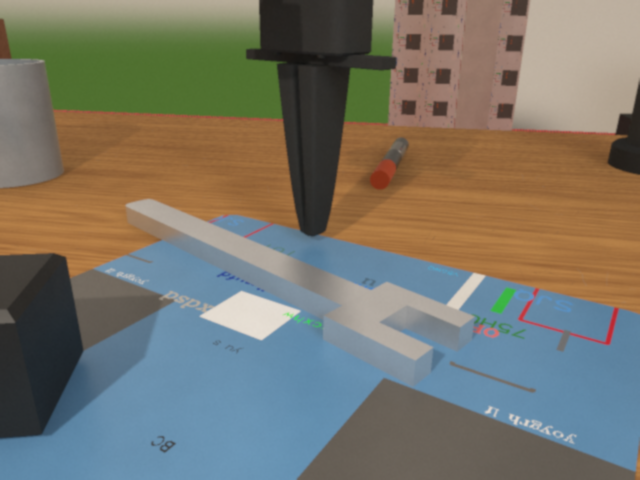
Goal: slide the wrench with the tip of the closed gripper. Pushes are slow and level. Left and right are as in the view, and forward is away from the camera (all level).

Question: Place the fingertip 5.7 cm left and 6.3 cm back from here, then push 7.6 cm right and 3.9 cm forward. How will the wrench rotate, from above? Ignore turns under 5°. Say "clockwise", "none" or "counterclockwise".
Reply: clockwise
